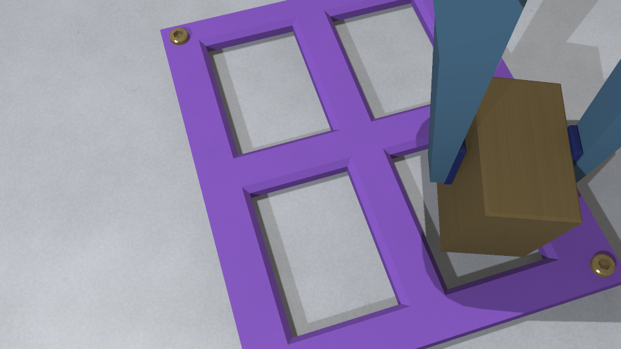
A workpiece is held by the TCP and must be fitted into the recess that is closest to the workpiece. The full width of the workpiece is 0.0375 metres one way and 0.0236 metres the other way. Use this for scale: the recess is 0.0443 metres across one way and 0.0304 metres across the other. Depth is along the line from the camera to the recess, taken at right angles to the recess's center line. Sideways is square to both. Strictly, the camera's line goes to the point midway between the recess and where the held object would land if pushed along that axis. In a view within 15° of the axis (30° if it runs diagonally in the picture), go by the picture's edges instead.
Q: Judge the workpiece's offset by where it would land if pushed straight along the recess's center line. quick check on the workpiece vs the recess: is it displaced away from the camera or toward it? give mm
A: away from the camera, 2 mm
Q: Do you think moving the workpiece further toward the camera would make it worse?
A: No
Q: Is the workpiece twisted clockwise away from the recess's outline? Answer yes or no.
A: Yes
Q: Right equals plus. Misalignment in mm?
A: 1 mm
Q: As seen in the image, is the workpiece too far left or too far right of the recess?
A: Too far right
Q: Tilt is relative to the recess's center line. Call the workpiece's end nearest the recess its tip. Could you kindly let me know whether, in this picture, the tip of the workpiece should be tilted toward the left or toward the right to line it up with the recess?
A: The tip should be tilted toward the right.
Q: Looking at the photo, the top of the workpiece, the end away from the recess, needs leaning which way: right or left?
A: left
